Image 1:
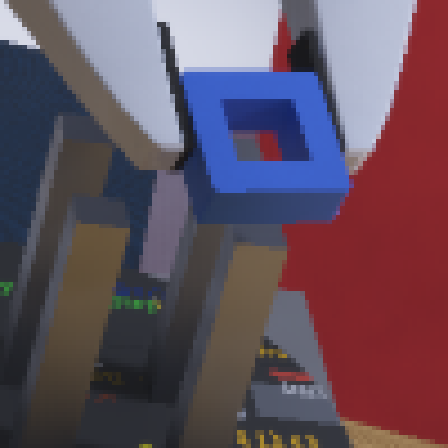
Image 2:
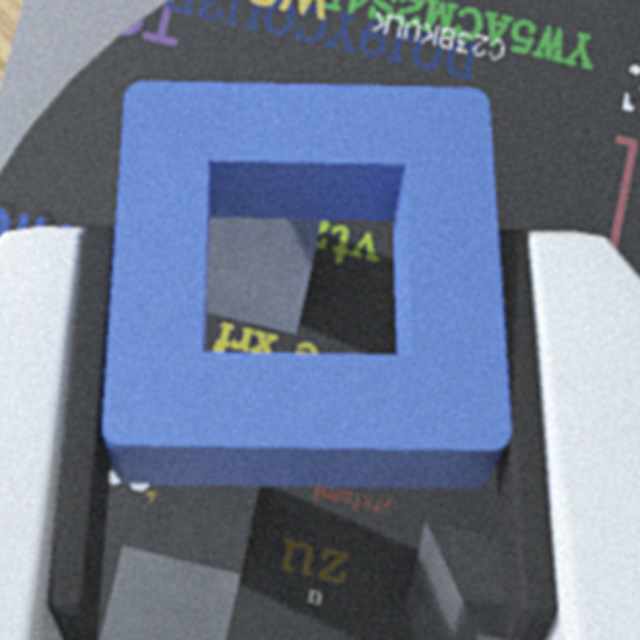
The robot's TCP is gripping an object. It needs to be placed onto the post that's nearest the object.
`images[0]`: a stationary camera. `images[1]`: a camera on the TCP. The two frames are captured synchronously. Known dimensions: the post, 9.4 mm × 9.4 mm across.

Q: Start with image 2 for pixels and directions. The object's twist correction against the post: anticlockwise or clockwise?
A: The twist correction is clockwise.

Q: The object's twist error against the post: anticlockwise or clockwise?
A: The twist error is anticlockwise.

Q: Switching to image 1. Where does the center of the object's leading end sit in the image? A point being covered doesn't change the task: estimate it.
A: (247,163)

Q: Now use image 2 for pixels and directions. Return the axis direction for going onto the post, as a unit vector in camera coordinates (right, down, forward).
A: [0.01, 0.16, 0.99]

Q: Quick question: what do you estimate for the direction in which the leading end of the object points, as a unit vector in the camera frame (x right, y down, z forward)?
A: [-0.03, 0.51, 0.86]

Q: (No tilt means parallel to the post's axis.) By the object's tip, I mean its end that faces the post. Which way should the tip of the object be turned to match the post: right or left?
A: Right

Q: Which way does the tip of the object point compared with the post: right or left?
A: Left

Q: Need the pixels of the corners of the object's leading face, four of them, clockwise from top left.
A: (133,142), (470,148), (490,489), (111,485)

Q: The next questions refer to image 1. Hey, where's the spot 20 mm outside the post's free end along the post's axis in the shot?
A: (286,134)

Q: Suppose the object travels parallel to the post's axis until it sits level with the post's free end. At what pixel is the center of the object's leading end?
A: (231,222)

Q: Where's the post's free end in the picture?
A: (258,232)

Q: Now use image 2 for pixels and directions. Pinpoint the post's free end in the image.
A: (252,261)

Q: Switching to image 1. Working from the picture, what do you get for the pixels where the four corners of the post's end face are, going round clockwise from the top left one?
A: (229,214), (280,221), (288,249), (236,243)

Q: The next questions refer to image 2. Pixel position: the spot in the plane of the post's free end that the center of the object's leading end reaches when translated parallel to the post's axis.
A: (302,302)

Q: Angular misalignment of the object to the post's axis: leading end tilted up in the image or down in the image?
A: down

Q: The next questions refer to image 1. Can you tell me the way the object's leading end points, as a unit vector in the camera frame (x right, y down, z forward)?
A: [-0.35, 0.62, 0.70]

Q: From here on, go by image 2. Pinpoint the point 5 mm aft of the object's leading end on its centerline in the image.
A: (304,281)

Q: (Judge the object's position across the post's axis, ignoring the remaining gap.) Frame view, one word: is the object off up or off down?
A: down

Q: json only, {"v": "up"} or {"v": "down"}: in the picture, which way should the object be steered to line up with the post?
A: {"v": "up"}

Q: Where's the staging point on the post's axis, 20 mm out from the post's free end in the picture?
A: (242,261)

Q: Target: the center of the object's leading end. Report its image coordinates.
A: (301,306)

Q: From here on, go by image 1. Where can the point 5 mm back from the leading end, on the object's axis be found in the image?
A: (257,146)
